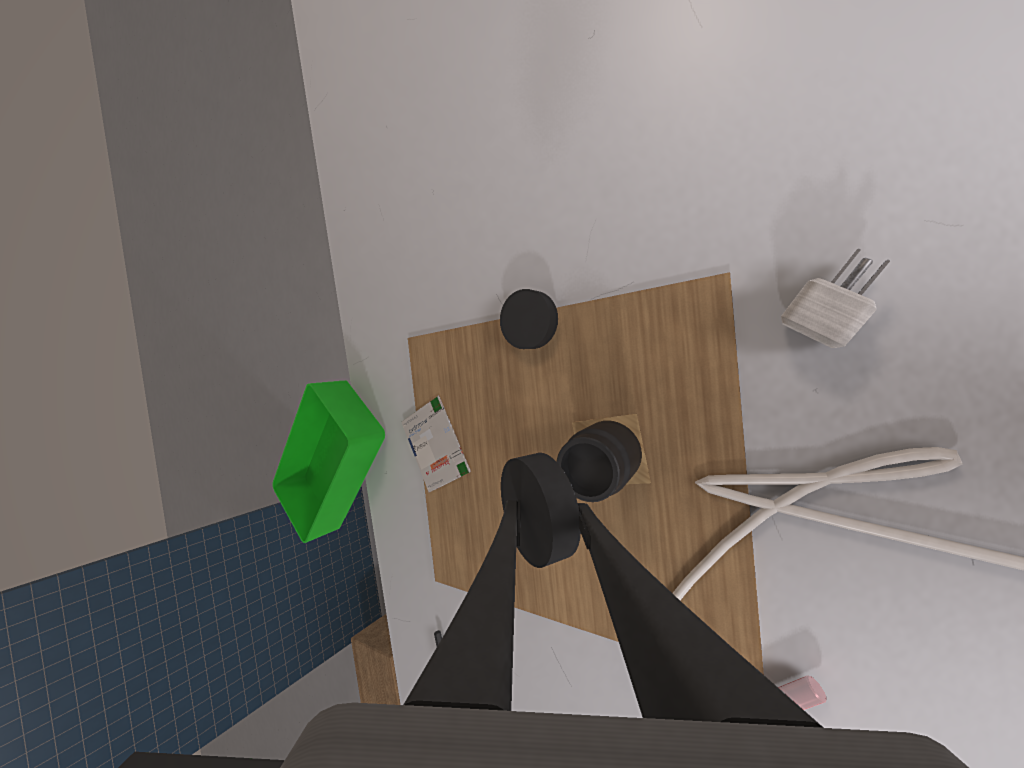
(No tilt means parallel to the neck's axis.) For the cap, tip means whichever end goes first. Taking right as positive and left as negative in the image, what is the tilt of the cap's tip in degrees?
33°
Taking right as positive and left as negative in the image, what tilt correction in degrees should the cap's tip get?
-33°
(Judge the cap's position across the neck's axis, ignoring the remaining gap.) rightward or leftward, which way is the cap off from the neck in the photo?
rightward
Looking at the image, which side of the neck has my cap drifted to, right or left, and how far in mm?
Right, 7.6 mm
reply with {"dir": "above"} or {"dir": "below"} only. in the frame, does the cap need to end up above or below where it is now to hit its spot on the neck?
{"dir": "below"}
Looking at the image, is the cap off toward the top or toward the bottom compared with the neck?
It's off toward the top of the image.
